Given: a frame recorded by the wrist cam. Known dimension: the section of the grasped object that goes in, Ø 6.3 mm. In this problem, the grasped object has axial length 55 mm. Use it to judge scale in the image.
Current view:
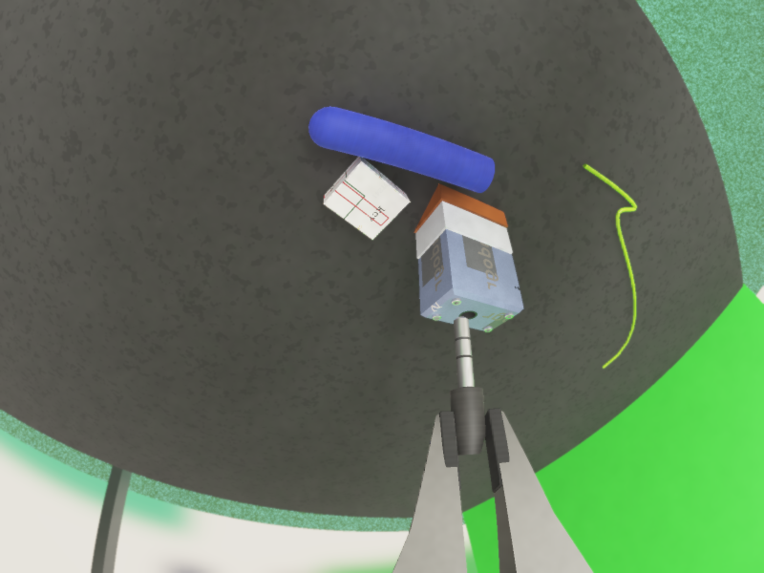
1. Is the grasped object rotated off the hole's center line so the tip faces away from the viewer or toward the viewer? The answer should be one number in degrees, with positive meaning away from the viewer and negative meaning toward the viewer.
-3.8
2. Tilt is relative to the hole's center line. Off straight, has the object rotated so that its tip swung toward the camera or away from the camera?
Toward the camera
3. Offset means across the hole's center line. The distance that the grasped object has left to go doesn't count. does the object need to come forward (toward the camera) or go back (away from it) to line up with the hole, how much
back, 18.0 mm
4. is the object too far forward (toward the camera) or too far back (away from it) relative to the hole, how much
too far forward, 18.0 mm
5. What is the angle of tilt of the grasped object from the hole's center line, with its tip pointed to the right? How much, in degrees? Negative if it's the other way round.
0.2
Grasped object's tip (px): (460, 318)
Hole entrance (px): (468, 315)
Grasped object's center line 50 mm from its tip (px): (468, 442)
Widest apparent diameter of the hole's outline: 15 px
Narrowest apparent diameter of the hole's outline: 7 px
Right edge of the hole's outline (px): (475, 314)
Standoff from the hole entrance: 10.3 mm
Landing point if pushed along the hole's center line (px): (458, 297)
